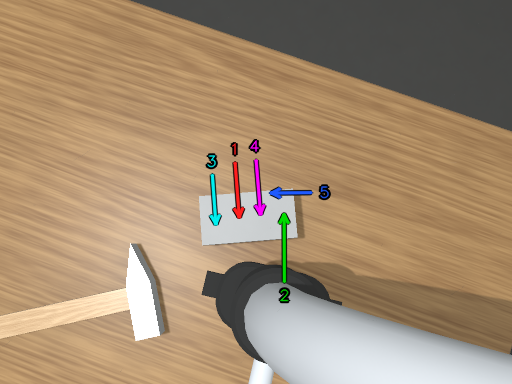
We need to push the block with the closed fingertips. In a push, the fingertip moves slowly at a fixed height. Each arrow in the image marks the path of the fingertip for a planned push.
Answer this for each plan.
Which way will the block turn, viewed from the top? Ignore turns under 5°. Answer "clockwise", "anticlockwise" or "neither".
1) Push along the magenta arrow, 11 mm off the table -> clockwise
